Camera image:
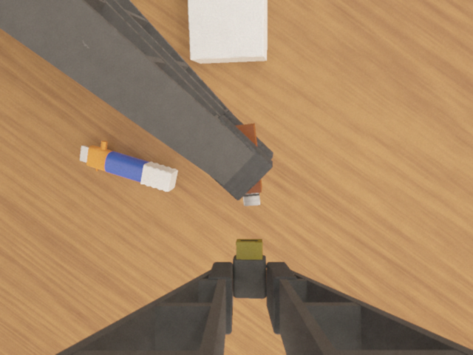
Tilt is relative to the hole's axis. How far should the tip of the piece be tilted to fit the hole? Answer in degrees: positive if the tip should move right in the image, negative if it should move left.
-6°

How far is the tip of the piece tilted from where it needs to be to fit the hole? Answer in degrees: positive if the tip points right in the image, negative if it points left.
+6°

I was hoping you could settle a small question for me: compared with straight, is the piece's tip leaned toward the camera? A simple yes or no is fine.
No

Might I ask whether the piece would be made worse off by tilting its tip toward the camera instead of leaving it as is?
No

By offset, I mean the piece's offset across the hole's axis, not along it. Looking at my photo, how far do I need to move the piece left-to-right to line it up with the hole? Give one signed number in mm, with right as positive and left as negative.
-1.4 mm

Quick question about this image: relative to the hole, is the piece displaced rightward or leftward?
It's displaced rightward.

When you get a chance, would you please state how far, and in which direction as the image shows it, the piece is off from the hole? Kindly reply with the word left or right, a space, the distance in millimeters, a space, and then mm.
right 1.4 mm
